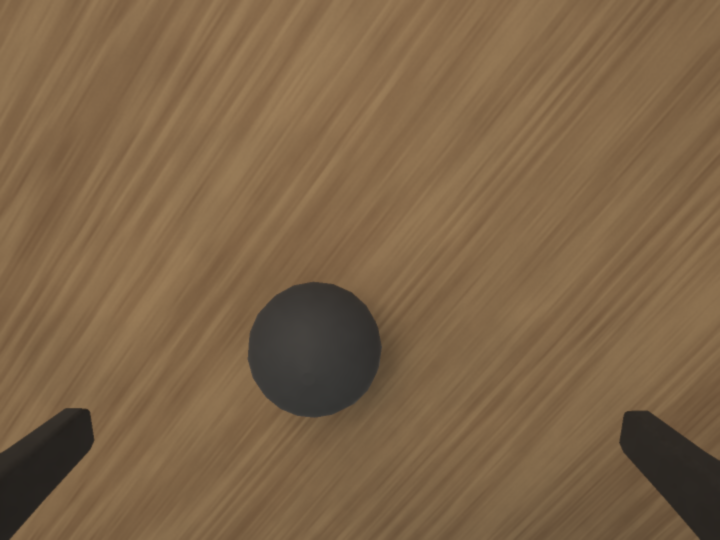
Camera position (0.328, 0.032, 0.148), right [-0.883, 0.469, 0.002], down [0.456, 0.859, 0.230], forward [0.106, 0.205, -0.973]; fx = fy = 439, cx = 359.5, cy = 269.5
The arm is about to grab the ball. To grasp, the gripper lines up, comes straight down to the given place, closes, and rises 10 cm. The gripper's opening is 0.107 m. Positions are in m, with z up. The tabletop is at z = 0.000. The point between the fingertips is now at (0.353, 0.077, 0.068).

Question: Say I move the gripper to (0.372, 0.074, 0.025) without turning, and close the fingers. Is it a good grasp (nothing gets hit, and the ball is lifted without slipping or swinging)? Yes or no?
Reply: Yes

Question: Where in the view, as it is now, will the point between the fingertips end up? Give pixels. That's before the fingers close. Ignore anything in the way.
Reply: (296, 363)

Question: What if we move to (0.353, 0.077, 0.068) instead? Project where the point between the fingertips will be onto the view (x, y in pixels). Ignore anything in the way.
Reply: (357, 424)

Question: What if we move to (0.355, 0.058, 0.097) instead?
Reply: (276, 442)
